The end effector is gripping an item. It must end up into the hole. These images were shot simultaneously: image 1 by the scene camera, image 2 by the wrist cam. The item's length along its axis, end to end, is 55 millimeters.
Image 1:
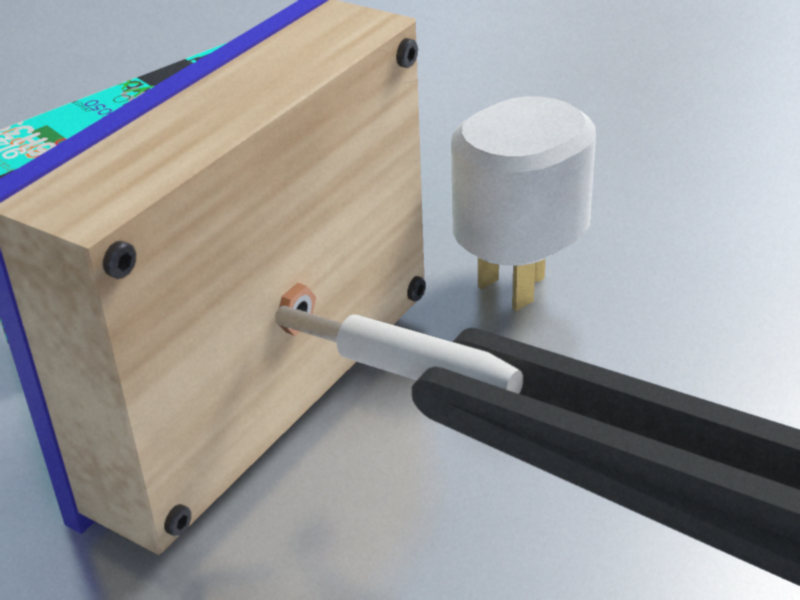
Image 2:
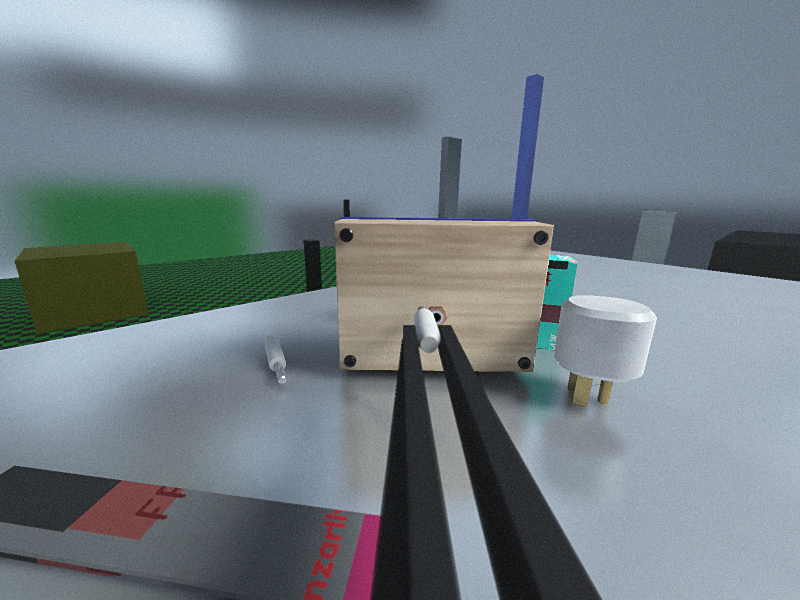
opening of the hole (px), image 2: x=436, y=317
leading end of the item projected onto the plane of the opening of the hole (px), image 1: x=278, y=314
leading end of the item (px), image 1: x=279, y=314
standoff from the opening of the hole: 0.3 mm
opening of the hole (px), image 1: x=301, y=311

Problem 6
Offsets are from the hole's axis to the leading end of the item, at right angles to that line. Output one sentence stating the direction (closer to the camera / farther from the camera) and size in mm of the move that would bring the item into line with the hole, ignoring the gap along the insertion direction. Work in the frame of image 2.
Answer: Move it 5.8 mm farther from the camera.

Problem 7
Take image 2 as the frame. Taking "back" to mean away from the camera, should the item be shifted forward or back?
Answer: back
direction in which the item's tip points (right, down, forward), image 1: [-0.81, -0.22, 0.54]

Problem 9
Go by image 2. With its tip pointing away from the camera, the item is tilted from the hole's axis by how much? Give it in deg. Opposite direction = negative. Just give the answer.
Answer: 7

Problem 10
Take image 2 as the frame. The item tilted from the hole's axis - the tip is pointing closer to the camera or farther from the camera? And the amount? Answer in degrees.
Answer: farther, 7°
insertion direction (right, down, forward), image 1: [-0.84, -0.30, 0.45]
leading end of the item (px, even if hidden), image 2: x=421, y=309
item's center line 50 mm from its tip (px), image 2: x=428, y=340
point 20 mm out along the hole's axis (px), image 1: x=381, y=341
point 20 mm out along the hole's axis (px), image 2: x=441, y=333

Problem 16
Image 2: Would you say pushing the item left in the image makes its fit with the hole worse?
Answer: Yes

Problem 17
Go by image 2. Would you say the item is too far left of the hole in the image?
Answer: Yes
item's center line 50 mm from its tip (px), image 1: x=492, y=379
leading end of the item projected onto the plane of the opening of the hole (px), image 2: x=421, y=309

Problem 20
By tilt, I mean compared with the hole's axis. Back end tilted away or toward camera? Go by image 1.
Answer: toward

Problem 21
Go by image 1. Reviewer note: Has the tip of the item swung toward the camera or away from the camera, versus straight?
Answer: The tip has swung 6° away from the camera.
